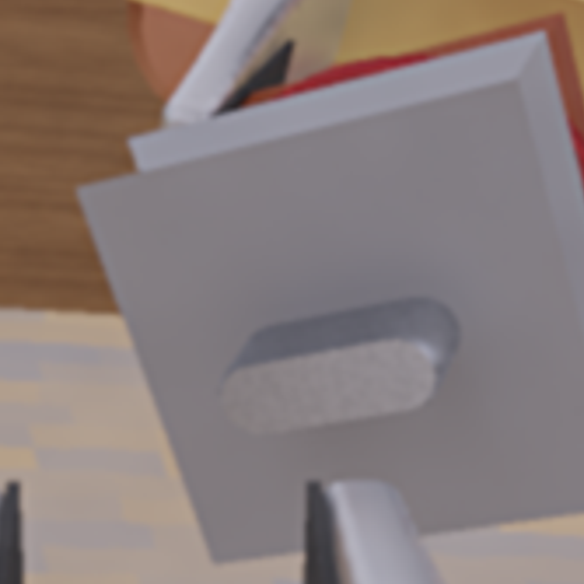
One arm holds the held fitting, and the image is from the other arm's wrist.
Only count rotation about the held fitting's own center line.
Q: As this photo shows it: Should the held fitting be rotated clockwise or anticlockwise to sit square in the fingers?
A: clockwise

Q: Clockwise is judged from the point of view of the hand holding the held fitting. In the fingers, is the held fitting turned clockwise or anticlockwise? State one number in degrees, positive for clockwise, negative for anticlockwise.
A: 32

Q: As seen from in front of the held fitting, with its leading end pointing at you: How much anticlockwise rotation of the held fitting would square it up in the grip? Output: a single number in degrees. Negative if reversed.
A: -32

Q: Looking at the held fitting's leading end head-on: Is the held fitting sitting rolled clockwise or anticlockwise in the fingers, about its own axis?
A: anticlockwise
